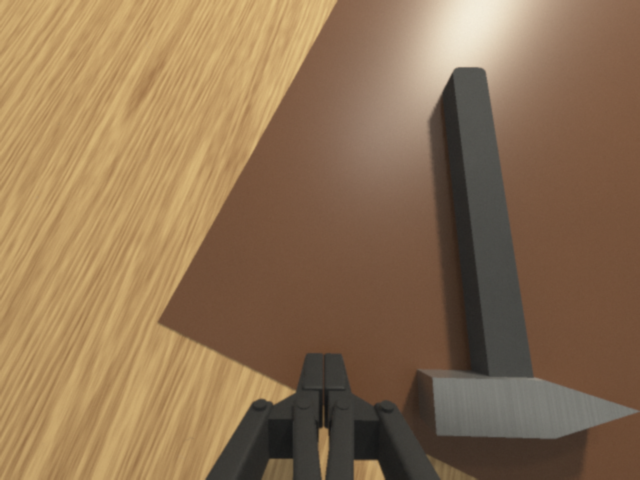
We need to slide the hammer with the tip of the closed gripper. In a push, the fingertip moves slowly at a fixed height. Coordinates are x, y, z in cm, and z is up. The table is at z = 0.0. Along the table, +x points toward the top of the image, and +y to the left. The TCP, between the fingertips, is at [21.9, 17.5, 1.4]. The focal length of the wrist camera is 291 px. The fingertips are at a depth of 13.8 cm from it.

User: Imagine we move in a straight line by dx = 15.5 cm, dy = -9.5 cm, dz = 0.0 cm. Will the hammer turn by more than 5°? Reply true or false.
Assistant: true

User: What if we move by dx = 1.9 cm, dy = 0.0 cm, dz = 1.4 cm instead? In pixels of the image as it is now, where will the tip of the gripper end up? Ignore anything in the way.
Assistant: [323, 329]
